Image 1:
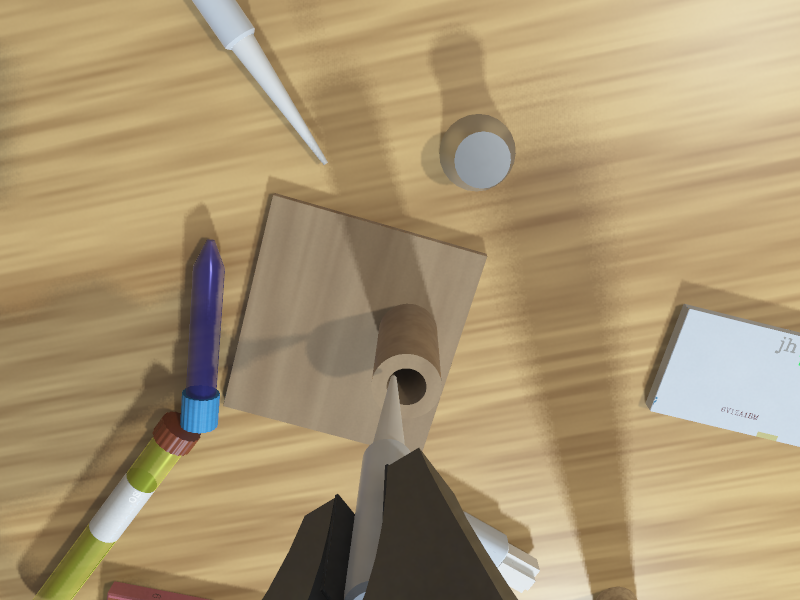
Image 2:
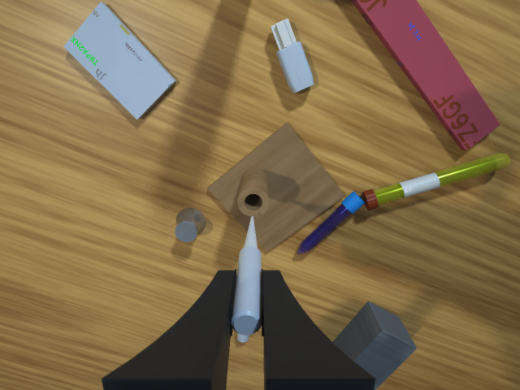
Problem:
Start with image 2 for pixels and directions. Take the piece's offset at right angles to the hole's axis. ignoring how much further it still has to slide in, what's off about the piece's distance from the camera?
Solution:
it's too far
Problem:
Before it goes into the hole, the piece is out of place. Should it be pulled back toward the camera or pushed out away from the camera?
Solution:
Pulled back
